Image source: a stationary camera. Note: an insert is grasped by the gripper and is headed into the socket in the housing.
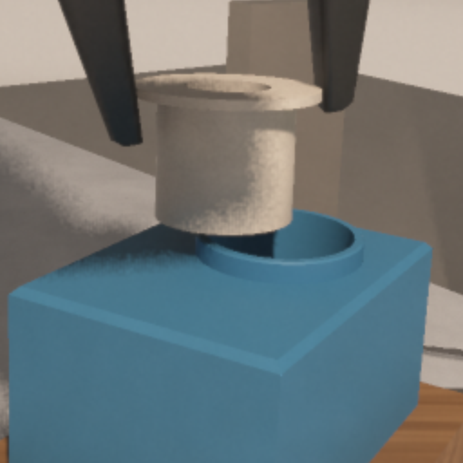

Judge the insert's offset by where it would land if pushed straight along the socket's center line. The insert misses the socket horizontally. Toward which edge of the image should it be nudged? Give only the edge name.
right
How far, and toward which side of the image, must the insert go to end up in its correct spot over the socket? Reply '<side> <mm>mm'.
right 11.9mm
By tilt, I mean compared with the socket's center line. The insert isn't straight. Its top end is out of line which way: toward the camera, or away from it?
away
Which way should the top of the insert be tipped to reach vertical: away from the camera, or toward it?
toward
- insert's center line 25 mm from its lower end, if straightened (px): [229, 97]
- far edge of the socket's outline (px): [279, 209]
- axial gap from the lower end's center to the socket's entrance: 0.0024 m
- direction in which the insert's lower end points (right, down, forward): [-0.04, 0.98, 0.18]
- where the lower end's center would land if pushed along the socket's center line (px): [223, 226]
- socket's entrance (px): [280, 232]
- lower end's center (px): [223, 215]
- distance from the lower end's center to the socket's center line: 0.0121 m
